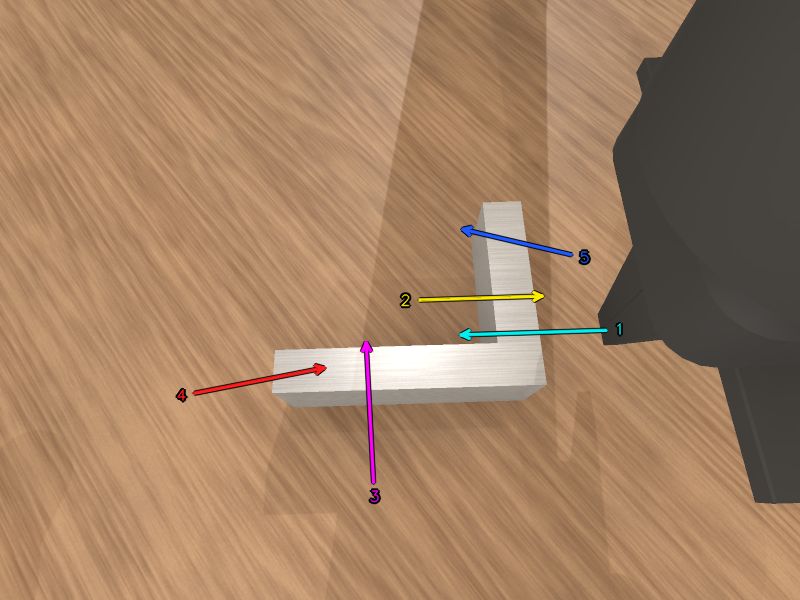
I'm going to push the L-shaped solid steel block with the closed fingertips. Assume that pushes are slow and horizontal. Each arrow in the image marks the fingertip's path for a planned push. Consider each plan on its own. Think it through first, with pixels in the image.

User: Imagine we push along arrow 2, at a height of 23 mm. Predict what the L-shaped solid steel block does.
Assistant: Center of mass: [445, 340]
Path: [419, 300] to [541, 296]
Looking along the push, its line passes 15 mm left of the center of mass.
Pushing on the left turns it clockwise.
Answer: It slides, and turns clockwise by about 5° (seen from above).

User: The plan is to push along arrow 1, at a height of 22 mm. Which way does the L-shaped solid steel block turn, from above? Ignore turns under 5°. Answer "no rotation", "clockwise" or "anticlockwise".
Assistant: Center of mass: [445, 340]
Path: [605, 330] to [461, 334]
Looking along the push, its line passes 1 mm right of the center of mass.
That leaves almost no lever to turn it.
Answer: no rotation
